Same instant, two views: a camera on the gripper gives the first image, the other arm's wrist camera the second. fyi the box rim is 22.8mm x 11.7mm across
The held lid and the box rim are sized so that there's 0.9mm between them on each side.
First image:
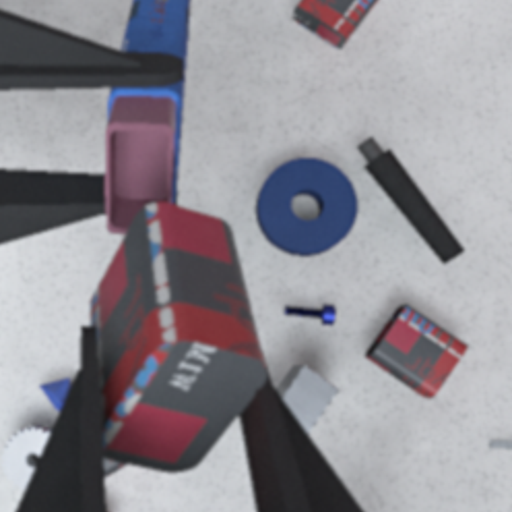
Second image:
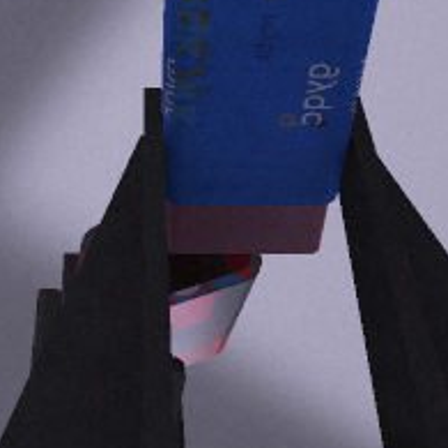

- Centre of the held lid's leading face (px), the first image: (158, 270)
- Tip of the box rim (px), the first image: (138, 181)
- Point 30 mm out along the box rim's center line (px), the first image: (123, 282)
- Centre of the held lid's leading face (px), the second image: (172, 251)
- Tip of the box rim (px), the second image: (240, 222)
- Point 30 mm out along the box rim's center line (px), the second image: (226, 335)
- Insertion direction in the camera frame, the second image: [0.00, -0.76, -0.65]
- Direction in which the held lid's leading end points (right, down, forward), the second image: [0.12, -0.65, -0.75]
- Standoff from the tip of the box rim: 12.9 mm
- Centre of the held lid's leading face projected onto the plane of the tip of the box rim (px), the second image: (174, 199)
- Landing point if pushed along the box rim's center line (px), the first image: (162, 229)
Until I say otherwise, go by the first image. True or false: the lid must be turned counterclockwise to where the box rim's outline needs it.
True
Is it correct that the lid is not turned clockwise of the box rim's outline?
No
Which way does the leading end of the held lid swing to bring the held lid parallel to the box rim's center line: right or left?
Right
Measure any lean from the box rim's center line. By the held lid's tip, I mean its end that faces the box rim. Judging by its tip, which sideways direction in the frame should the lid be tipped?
Right
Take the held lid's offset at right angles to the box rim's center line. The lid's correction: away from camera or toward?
Toward the camera.
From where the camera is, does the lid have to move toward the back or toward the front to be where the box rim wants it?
front
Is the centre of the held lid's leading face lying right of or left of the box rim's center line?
Right
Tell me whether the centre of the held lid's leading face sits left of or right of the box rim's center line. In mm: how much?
Right, 5.3 mm
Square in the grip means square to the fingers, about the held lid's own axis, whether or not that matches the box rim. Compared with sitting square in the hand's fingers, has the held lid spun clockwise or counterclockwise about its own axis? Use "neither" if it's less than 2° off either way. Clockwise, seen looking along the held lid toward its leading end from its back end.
Clockwise
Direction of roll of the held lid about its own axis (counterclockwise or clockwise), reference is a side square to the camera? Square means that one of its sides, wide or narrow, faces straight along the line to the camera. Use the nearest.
Clockwise
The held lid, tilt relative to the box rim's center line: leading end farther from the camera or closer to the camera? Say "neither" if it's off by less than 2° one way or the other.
Closer
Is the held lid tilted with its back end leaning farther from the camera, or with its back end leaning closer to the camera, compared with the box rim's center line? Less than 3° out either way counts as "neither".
Farther
